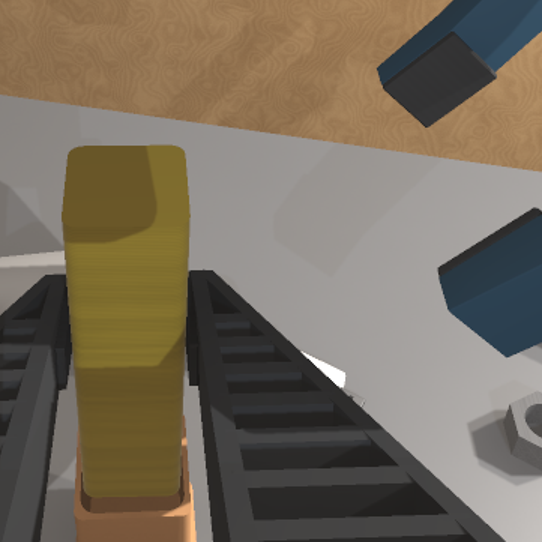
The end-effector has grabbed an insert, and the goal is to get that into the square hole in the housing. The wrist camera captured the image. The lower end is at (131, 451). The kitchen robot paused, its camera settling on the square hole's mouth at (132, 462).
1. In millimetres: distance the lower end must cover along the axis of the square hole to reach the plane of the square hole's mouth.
3.1 mm

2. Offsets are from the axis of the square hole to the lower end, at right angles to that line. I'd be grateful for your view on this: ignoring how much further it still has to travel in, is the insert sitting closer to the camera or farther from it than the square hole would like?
farther

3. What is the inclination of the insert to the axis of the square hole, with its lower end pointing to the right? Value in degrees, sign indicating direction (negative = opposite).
-1

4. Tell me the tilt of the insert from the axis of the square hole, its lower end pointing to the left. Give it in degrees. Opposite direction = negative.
+1

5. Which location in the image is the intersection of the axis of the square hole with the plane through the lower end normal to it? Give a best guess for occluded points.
(131, 454)

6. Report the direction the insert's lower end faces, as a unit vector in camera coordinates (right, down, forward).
[-0.01, 0.82, 0.57]

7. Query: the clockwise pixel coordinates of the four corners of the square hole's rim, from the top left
(83, 419), (179, 416), (185, 509), (79, 514)

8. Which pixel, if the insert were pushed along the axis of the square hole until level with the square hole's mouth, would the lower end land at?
(132, 459)

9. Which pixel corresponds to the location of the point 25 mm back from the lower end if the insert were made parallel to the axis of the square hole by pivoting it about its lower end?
(127, 378)

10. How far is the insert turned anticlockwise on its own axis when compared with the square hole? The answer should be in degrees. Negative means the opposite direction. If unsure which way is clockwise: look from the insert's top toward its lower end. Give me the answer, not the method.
-1

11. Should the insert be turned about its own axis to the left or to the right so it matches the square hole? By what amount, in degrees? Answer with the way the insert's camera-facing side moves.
1° right

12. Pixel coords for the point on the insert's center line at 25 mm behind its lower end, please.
(130, 378)
